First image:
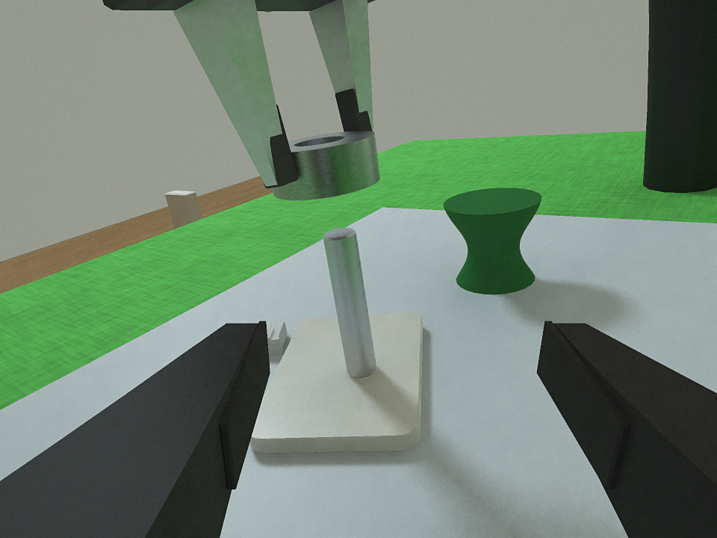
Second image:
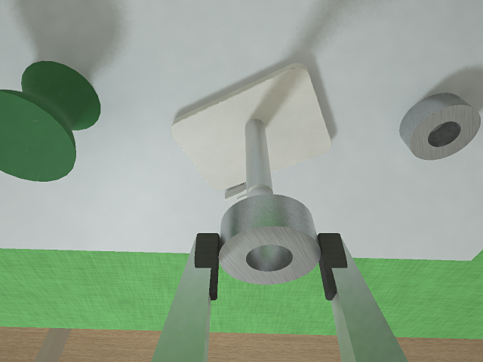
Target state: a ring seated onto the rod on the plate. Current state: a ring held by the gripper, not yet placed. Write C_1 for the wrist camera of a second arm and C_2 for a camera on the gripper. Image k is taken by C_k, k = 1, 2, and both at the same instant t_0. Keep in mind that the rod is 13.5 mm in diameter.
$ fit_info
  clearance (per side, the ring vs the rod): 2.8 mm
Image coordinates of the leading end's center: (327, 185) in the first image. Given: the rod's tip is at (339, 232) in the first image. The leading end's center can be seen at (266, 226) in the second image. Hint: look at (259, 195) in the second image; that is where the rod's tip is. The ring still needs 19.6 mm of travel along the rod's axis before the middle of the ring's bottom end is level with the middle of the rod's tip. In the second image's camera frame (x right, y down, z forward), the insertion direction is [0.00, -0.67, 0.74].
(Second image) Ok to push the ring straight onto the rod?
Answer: Yes. It's lined up and straight, so push it straight on.
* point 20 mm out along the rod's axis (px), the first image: (330, 183)
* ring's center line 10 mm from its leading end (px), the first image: (322, 159)
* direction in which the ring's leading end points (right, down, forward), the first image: [0.14, 0.92, 0.37]
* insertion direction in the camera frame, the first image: [0.14, 0.92, 0.37]
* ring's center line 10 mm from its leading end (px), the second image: (268, 244)
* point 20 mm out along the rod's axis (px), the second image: (262, 226)
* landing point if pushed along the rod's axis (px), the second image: (263, 196)
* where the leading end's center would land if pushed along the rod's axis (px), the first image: (335, 234)
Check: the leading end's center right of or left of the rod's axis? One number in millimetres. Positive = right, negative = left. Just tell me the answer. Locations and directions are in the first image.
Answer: -1.6
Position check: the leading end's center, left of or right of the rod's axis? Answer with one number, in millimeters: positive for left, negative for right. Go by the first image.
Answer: +1.6
